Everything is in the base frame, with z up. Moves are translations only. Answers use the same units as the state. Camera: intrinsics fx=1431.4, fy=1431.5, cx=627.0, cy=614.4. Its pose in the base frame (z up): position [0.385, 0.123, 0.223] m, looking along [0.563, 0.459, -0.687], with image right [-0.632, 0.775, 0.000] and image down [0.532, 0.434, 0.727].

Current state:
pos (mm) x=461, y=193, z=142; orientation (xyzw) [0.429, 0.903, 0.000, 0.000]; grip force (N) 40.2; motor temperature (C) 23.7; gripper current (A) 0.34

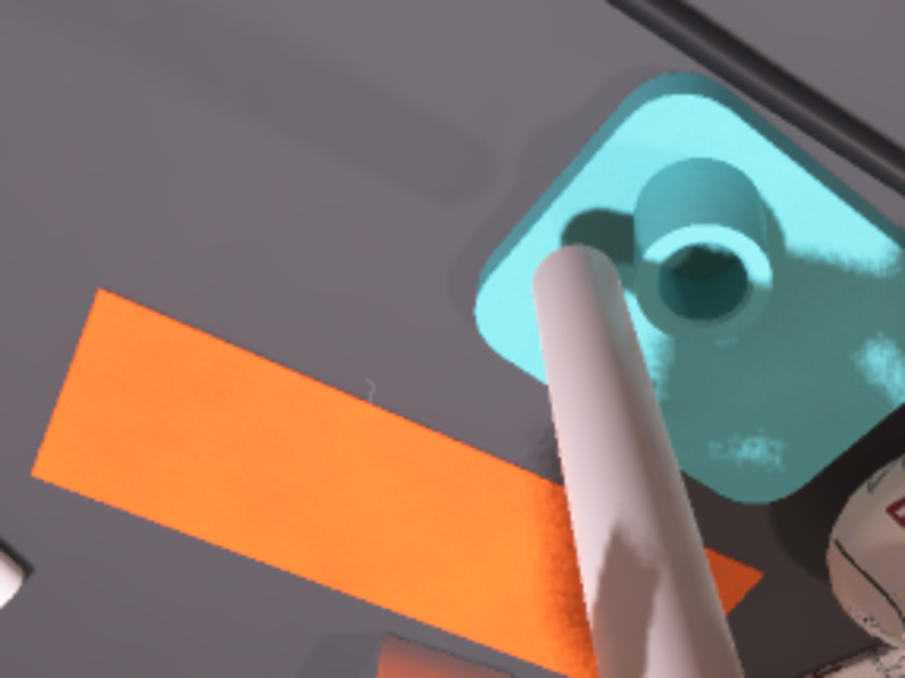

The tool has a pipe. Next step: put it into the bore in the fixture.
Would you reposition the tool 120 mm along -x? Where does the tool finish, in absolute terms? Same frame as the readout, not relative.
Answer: x=341, y=193, z=142

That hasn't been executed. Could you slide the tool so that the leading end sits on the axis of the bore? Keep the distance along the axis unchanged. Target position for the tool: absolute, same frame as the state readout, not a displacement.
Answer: x=449, y=209, z=142
